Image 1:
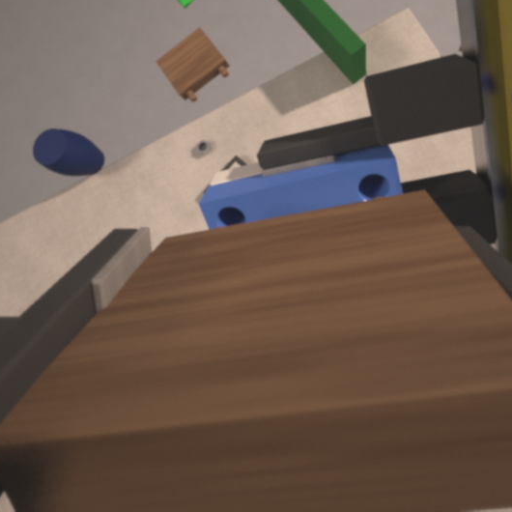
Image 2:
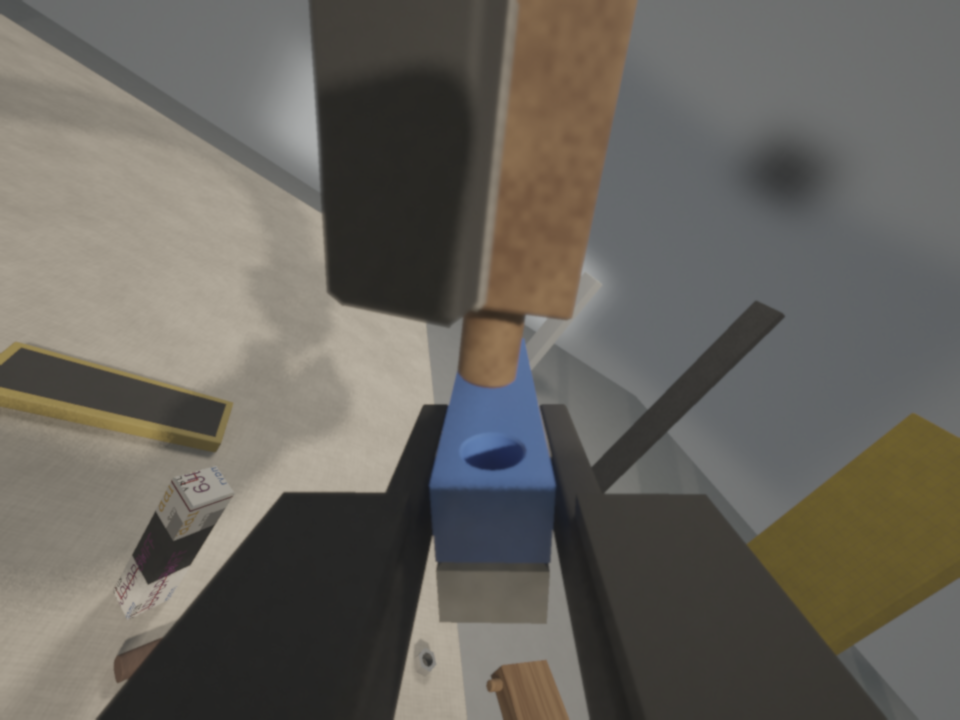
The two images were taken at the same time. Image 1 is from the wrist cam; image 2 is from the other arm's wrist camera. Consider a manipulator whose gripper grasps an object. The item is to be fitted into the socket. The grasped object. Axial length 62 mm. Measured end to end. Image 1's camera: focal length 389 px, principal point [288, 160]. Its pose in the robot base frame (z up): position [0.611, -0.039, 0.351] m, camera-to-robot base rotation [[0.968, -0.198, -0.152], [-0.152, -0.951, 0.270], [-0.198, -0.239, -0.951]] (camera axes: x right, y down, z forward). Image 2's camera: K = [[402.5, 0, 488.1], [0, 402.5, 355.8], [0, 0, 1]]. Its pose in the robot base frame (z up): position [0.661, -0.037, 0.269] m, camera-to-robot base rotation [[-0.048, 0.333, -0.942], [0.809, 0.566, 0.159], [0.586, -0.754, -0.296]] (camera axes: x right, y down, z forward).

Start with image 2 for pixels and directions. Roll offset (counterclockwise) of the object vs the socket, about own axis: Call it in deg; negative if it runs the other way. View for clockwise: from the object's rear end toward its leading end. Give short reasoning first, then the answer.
Across its leading end, its midline runs from [472, 327] to [513, 333]
Matched to the socket, that would run from [472, 328] to [513, 333]
So it's rolled about 2° clockwise
Final answer: -2

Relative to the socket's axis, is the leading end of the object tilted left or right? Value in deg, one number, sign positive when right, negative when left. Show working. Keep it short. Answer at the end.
Leading end at [493, 330]
30 mm back along its center line: [519, 134]
If it were straight, that would be at [492, 132]
The difference has a component of 27.2 px right
At about 6.87 px/mm, that's 27.2 / 6.87 = 4.0 mm
Its rear end leans asin(4.0 / 30) = 8° that way, so its leading end points left
Final answer: -8

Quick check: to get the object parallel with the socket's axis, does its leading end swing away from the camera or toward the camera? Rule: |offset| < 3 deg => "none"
none

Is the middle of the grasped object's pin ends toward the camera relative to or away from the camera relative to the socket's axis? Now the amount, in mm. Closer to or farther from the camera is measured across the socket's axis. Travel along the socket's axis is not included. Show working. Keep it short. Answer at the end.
Image 2: leading end at [493, 330], socket at [493, 385]
Image 1: leading end at [299, 224], socket at [300, 204]
Let g be the gap along the axis, d the offset away from image 2's camera, and s the offset to the right in image 2
s ≈ -0.1 mm
In image 2 it looks 9.4 mm out along the axis: 0.91 g + 0.42 d = 9.4
In image 1 it looks 0.0 mm across the axis (right is positive): -0.95 d - 0.31 s = 0.0
Solving: g = 10.3 mm, d = 0.0 mm
Final answer: 0.0 mm

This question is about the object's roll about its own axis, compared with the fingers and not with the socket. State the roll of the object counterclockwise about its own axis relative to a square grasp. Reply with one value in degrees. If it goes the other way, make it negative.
+12
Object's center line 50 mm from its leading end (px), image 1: [275, 380]
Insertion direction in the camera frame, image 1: [0.05, -0.37, 0.93]
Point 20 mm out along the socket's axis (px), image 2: [493, 273]
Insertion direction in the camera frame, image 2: [0.01, 0.94, 0.35]
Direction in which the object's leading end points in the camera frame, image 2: [-0.13, 0.93, 0.35]
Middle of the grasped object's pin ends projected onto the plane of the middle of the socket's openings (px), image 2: [493, 385]
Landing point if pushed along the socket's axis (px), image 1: [300, 205]
